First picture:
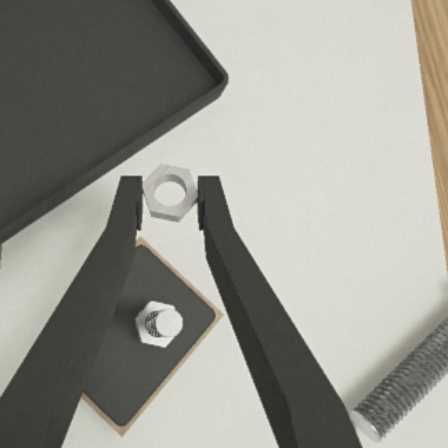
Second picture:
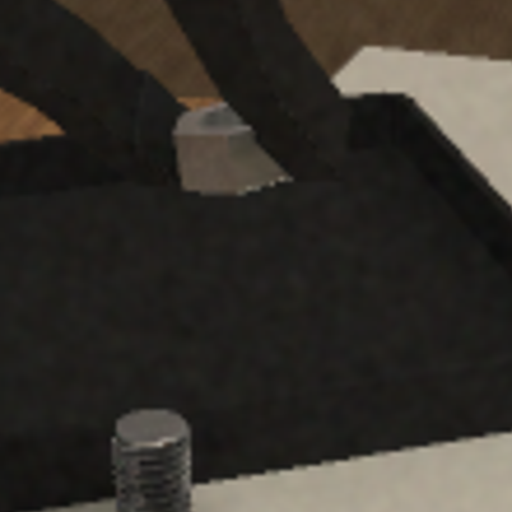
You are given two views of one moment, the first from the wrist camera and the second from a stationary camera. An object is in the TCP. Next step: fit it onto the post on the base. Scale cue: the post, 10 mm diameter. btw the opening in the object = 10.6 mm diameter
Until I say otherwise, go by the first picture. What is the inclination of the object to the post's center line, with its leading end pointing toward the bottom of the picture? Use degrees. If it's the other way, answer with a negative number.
+2.3
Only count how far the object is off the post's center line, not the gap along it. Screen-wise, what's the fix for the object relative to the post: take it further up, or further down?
Take it further down on the screen.
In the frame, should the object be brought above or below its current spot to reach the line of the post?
Below
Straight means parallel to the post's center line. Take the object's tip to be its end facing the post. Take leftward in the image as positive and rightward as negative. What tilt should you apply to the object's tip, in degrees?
8.9°
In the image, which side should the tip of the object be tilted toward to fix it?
Left
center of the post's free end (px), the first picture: (169, 323)
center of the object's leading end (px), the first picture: (169, 197)
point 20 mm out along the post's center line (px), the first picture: (179, 322)
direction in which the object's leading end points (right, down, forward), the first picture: [0.00, 0.30, 0.95]
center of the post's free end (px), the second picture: (150, 425)
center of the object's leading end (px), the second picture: (243, 173)
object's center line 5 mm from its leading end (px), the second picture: (237, 140)
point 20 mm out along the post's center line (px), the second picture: (143, 285)
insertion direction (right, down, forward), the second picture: [0.02, 0.94, 0.35]
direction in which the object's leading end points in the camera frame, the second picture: [0.15, 0.95, 0.26]
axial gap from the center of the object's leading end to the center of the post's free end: 19 mm
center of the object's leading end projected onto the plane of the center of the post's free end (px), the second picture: (247, 295)
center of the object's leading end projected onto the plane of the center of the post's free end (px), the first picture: (161, 209)
